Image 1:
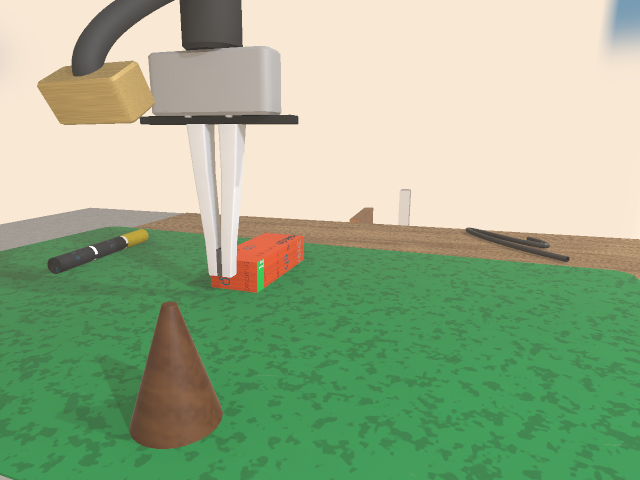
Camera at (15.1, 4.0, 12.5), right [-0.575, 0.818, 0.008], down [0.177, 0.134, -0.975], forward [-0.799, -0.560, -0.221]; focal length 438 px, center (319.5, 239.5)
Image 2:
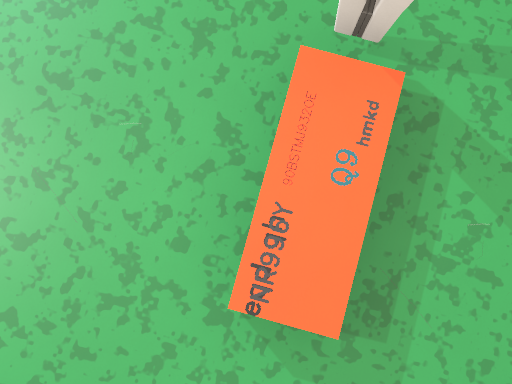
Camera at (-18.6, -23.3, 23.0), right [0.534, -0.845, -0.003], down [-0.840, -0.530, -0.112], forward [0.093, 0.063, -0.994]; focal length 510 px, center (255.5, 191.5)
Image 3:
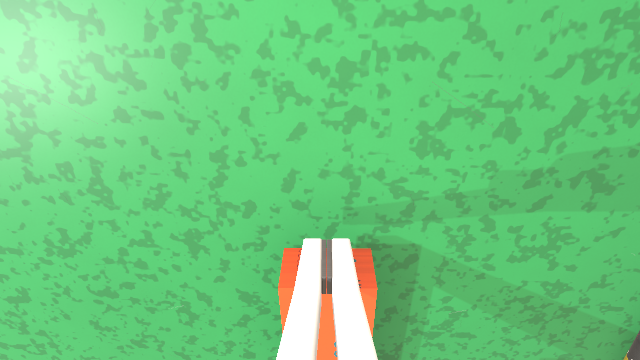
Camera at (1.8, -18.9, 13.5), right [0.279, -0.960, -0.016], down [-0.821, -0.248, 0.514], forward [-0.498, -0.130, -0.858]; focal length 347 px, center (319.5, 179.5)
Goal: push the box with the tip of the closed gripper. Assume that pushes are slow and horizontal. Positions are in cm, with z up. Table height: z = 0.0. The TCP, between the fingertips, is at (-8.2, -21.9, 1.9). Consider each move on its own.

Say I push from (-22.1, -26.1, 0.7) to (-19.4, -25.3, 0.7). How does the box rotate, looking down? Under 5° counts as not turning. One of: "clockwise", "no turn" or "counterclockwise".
no turn

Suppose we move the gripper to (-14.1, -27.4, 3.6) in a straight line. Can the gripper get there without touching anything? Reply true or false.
false

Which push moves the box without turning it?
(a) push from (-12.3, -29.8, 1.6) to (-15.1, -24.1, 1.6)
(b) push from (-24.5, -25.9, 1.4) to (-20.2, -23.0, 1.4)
(a)

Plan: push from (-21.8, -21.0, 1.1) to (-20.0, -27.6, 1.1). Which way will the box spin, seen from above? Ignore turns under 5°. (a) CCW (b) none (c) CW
a

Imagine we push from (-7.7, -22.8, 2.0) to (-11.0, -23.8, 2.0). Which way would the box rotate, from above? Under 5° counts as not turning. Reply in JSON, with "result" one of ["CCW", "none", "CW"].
{"result": "none"}

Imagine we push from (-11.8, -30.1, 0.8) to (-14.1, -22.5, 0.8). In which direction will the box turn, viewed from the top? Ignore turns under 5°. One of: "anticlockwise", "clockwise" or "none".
anticlockwise

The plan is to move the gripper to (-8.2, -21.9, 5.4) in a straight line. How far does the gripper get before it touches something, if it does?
All the way

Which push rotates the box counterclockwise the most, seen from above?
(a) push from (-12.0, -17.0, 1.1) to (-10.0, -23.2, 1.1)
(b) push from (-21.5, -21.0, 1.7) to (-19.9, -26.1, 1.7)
(b)

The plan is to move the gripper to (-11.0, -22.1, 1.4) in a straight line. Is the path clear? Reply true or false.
false

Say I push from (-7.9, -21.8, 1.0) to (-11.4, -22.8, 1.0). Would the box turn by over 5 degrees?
No

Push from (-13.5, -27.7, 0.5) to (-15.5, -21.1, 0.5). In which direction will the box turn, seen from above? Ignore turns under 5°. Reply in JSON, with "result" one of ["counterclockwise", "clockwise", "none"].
{"result": "counterclockwise"}

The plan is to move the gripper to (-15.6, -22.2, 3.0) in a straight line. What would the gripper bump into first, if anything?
The box

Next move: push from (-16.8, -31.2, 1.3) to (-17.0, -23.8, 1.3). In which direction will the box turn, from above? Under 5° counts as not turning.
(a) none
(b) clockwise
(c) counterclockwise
b

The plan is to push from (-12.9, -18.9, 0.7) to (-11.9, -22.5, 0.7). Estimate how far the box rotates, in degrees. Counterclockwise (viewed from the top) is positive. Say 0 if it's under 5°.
-22

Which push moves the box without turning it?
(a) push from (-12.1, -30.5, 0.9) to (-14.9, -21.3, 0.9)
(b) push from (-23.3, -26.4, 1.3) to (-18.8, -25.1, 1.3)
(b)
